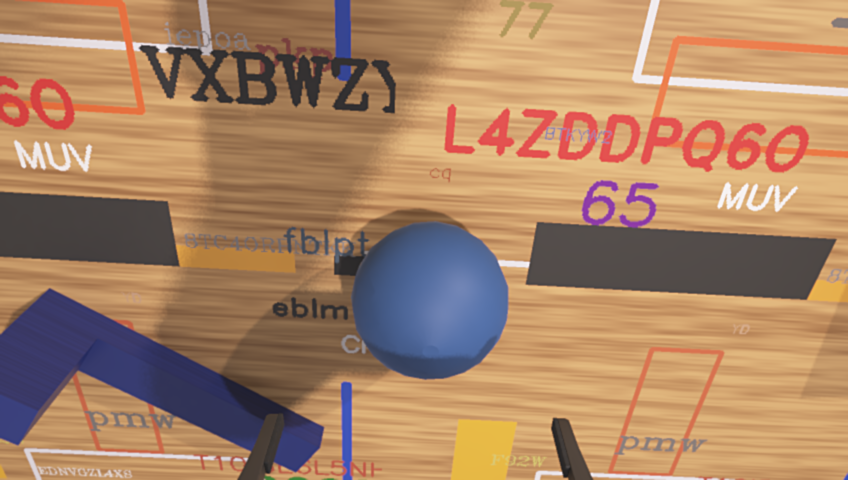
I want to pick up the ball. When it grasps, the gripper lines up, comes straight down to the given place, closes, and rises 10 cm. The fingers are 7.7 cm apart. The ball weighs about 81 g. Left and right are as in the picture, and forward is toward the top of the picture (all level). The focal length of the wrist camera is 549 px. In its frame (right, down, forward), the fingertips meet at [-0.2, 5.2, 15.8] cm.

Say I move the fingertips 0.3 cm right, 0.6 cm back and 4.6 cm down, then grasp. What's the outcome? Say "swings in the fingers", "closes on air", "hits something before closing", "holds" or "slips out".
slips out

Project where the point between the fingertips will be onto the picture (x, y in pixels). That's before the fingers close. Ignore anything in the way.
[428, 333]
